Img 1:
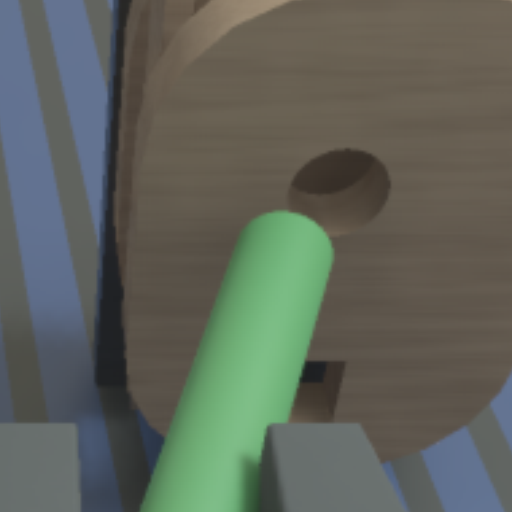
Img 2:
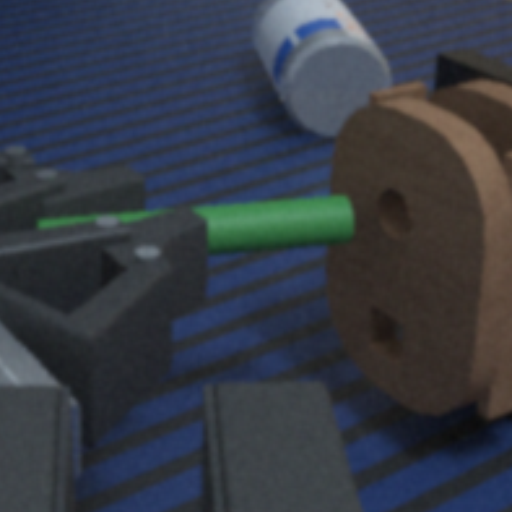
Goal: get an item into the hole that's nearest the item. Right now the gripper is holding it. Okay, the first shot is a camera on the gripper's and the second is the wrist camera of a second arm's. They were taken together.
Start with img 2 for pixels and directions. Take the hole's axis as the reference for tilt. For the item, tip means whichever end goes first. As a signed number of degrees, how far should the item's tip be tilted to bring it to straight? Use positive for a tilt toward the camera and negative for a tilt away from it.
-15°
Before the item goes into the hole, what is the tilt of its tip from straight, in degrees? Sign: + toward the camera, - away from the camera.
+15°
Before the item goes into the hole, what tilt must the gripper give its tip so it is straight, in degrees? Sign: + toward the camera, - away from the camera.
-15°
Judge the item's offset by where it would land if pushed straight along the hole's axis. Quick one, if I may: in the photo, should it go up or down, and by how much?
Down, 2 mm
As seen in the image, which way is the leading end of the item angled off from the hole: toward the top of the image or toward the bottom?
bottom
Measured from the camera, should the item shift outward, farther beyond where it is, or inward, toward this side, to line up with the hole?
Inward
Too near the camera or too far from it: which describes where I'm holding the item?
Too far from it.
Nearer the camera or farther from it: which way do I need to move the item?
Nearer the camera.
